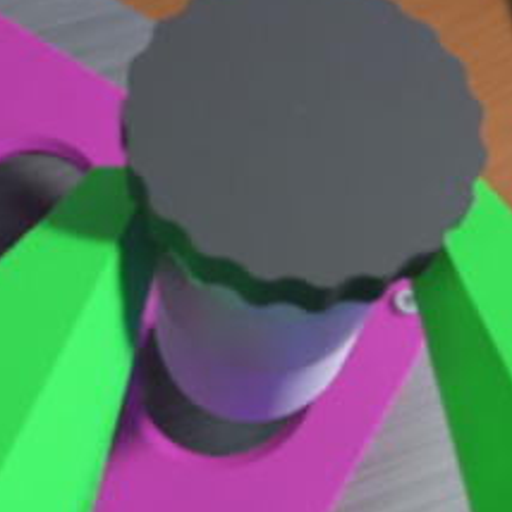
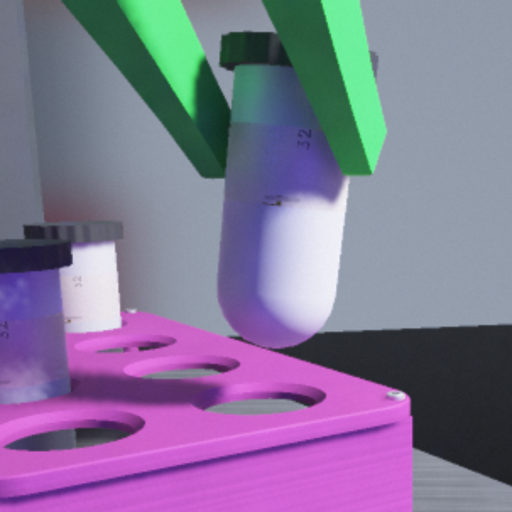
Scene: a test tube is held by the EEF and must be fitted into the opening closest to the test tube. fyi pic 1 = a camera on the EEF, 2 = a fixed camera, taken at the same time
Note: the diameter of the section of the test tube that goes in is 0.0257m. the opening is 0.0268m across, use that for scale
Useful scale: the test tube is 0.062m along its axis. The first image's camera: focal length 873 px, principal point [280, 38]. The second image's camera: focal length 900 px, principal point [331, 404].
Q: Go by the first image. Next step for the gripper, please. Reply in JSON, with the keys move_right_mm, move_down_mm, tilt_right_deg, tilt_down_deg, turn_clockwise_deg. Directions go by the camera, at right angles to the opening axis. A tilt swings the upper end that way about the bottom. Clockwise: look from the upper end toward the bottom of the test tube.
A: {"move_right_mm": -4.2, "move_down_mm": -1.2, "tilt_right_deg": -7, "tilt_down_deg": 4, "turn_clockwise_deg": 0}
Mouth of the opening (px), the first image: [220, 360]
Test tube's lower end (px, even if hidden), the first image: [244, 347]
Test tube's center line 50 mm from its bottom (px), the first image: [289, 177]
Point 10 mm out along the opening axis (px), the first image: [216, 343]
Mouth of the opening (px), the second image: [258, 397]
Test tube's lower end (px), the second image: [270, 345]
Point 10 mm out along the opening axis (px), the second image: [256, 354]
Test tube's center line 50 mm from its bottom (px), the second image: [294, 109]
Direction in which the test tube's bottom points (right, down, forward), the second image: [-0.11, 0.97, 0.24]
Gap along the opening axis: 12.3 mm
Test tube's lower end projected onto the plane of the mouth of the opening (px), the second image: [272, 400]
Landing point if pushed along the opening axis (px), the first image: [247, 368]
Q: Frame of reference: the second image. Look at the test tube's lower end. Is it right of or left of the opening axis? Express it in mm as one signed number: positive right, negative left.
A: 3.1
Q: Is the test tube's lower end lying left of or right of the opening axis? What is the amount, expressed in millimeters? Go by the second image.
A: Right, 3.1 mm
